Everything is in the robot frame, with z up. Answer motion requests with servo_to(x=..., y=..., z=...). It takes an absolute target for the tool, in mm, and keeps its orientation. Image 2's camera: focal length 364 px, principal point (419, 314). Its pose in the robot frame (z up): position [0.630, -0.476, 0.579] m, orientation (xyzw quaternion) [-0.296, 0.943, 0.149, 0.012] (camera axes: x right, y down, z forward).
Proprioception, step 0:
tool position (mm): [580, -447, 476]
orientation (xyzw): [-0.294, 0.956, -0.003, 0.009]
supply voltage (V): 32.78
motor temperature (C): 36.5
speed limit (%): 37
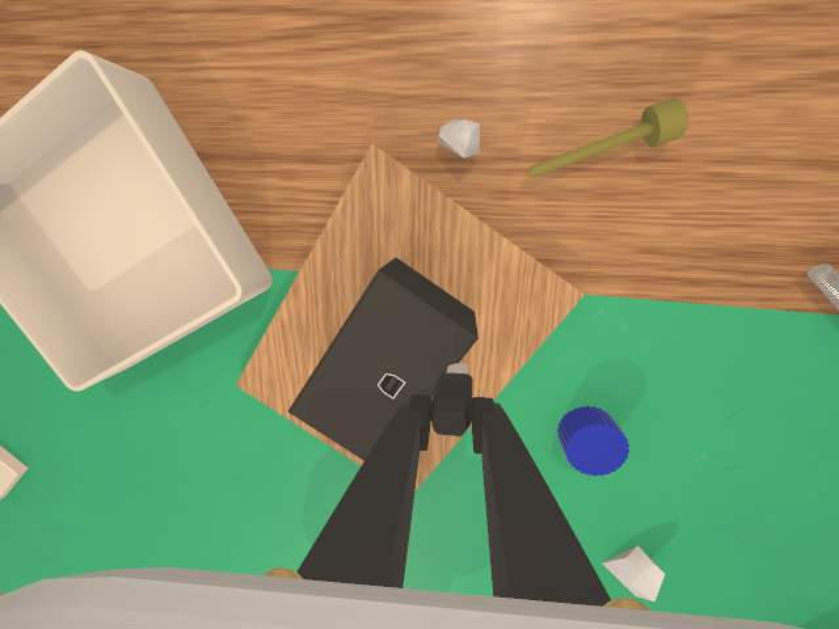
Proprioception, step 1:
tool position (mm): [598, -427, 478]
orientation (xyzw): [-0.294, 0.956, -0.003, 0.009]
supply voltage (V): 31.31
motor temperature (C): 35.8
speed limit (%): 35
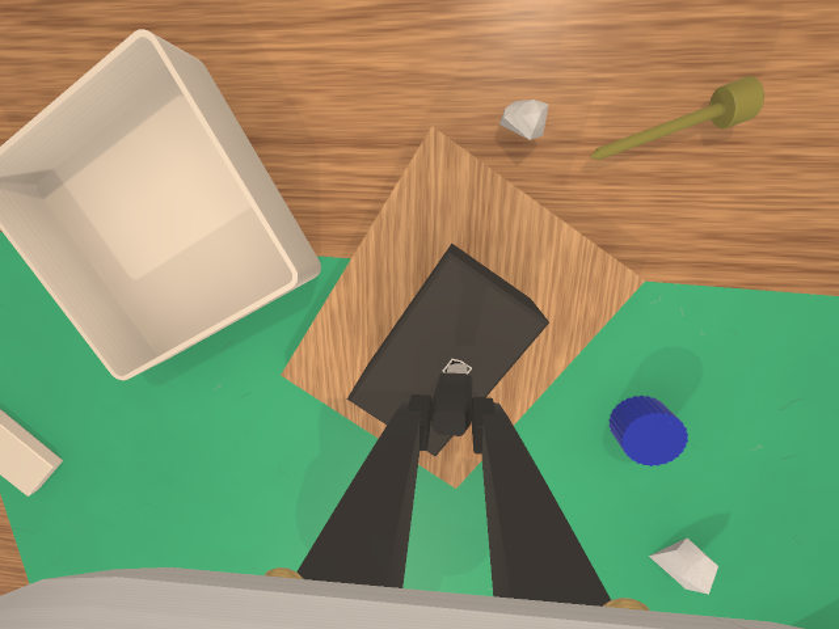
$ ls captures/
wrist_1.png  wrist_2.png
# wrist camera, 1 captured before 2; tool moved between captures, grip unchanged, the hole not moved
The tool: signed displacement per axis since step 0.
[18, 20, 2]

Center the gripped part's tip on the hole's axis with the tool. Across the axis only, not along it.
servo_to(x=597, y=-425, z=478)

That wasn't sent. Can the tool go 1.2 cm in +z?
servo_to(x=598, y=-427, z=490)

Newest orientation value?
[-0.294, 0.956, -0.003, 0.009]
